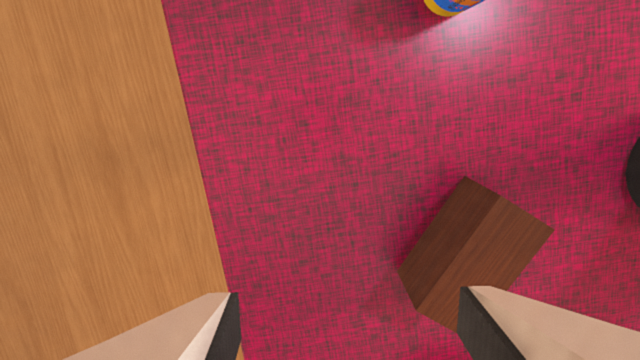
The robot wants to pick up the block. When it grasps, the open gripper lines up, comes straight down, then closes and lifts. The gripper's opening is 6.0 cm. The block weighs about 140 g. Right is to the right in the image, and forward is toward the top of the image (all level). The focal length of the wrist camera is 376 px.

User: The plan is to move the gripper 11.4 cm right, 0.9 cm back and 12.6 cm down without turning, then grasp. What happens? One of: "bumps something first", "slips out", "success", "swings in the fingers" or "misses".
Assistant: misses

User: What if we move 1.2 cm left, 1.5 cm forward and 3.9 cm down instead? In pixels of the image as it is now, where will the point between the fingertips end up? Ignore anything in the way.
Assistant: (306, 214)

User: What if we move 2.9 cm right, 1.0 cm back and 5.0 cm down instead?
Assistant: (406, 262)

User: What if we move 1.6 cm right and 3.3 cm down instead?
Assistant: (384, 259)

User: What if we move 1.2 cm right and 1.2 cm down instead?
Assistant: (384, 288)

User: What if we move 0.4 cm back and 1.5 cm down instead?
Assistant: (344, 295)
